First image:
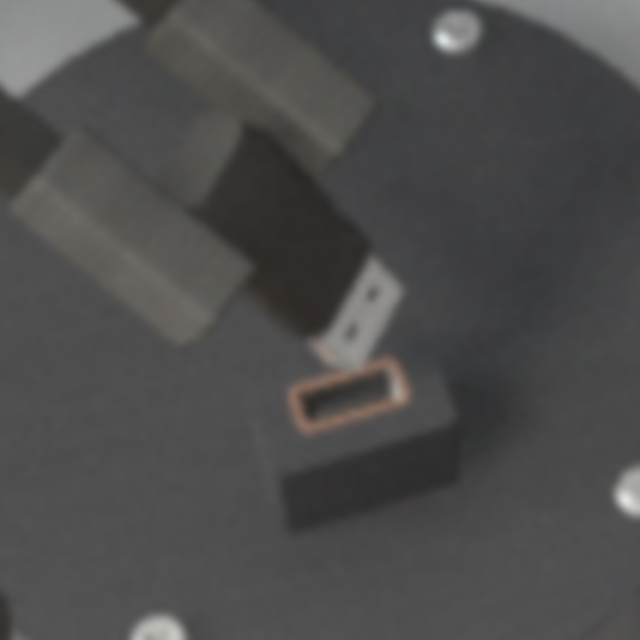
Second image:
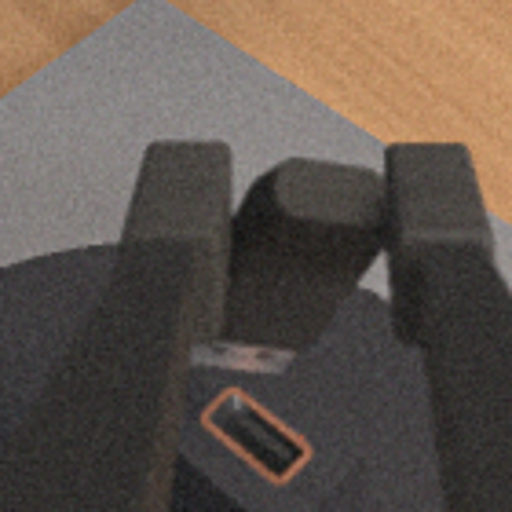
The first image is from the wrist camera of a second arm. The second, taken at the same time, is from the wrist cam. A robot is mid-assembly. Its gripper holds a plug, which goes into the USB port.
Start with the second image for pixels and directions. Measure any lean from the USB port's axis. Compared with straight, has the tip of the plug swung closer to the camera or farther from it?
farther
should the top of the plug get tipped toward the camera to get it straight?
no
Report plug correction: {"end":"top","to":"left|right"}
{"end":"top","to":"left"}
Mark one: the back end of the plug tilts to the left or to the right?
right
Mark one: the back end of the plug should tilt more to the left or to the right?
left
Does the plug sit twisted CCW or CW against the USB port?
It sits twisted 41° CCW.
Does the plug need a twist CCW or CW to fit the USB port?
It needs a 41° twist CW.
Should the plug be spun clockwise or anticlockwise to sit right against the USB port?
clockwise
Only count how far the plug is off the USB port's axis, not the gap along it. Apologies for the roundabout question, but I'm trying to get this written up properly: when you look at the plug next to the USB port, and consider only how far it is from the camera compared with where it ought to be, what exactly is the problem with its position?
It's too far from the camera
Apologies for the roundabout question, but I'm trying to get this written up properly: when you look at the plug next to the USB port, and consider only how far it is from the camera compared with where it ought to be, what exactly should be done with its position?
Move it closer to the camera
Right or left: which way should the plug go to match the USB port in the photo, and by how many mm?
Right, 2.4 mm
